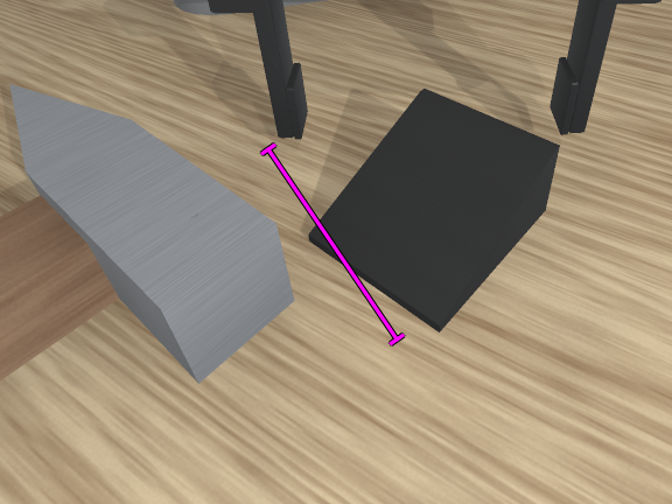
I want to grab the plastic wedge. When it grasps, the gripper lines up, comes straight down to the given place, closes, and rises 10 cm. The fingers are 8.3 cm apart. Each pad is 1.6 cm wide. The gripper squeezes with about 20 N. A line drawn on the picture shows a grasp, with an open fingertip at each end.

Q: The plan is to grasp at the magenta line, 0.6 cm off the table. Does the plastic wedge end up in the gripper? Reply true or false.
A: false
